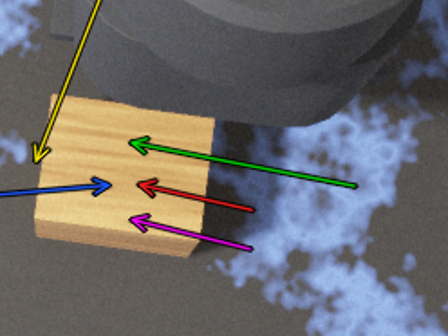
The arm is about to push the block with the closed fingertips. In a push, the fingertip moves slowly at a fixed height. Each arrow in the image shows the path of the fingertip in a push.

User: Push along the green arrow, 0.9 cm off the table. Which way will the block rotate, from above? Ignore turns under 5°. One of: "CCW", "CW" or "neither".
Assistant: CCW
